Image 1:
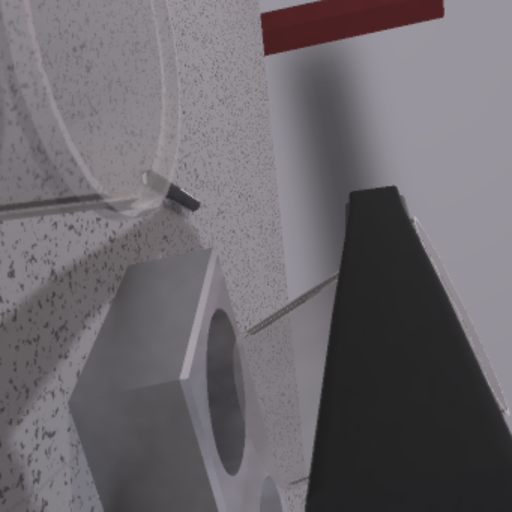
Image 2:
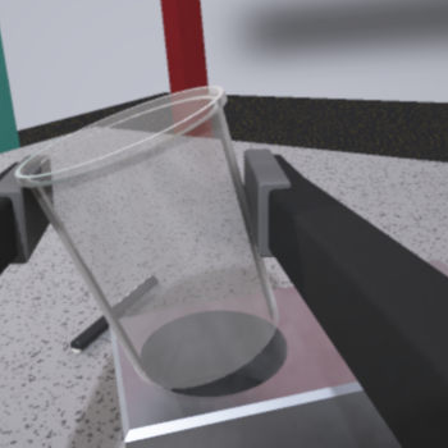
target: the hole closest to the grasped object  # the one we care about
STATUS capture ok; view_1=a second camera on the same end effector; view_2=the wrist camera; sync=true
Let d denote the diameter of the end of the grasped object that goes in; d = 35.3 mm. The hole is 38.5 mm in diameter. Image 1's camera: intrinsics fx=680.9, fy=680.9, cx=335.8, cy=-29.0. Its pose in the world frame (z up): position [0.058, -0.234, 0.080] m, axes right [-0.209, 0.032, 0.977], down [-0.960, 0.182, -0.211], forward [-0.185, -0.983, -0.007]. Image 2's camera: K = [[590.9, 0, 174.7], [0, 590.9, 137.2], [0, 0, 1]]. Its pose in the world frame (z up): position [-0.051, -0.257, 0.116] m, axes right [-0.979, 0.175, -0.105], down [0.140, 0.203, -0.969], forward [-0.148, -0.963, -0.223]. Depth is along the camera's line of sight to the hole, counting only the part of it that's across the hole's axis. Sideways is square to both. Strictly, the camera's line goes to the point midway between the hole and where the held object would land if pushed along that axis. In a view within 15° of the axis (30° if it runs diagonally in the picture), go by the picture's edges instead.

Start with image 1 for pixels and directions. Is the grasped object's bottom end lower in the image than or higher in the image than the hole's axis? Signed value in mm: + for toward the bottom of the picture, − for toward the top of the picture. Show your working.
Leading end at (268, 407), hole at (227, 387)
Gap along the axis ≈ 12.9 mm
Pushed straight in, it lands at (216, 418)
Its miss has a component of 27.9 px toward the bottom of the picture
Scale that way ≈ 4.57 px/mm
Offset = 27.9 / 4.57 = 6.1 mm
Answer: 6.1

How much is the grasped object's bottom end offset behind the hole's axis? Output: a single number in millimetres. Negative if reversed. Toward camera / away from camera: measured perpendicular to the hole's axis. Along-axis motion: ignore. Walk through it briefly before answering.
Image 1: leading end at (268, 407), hole at (227, 387)
Image 2: leading end at (205, 334), hole at (213, 348)
Let g be the gap along the axis, d the offset away from image 1's camera, and s the offset downward in image 1
s ≈ 6.1 mm
In image 1 it looks 9.3 mm out along the axis: 0.97 g + 0.25 d = 9.3
In image 2 it looks -1.4 mm across the axis (right is positive): 0.51 d + 0.86 s = -1.4
Solving: g = 12.9 mm, d = -13.0 mm
Answer: -13.0

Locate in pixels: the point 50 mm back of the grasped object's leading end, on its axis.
(449, 313)

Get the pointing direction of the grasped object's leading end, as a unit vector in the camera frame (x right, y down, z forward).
[-0.89, 0.46, 0.01]

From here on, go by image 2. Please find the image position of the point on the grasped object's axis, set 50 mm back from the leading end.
(124, 139)

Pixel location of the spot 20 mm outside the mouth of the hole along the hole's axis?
(205, 278)

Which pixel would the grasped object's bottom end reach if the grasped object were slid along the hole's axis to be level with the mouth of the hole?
(210, 383)
